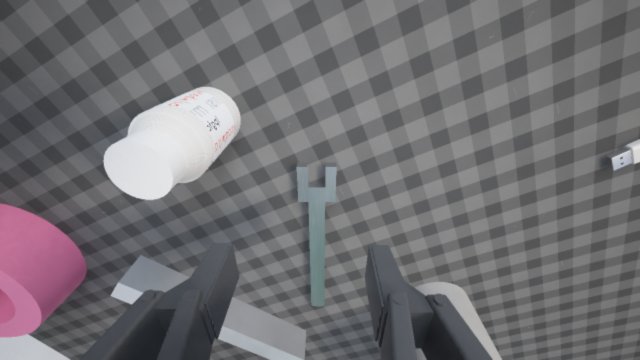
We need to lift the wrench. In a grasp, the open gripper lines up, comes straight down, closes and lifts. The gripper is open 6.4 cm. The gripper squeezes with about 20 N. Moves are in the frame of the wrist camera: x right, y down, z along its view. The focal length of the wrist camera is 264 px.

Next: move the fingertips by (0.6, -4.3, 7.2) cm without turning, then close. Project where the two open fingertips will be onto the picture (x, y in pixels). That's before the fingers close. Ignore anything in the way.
(273, 175) and (357, 176)

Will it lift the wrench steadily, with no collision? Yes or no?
Yes

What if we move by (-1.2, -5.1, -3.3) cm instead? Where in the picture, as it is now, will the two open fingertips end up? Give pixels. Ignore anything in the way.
(174, 149) and (349, 151)

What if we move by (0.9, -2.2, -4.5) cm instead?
(220, 234) and (421, 237)

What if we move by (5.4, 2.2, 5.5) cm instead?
(338, 267) and (429, 268)

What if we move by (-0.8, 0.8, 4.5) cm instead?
(245, 252) and (342, 253)

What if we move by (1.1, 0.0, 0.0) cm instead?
(259, 260) and (390, 262)

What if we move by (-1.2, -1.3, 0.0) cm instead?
(212, 234) and (342, 236)

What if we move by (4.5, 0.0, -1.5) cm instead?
(327, 270) and (475, 272)
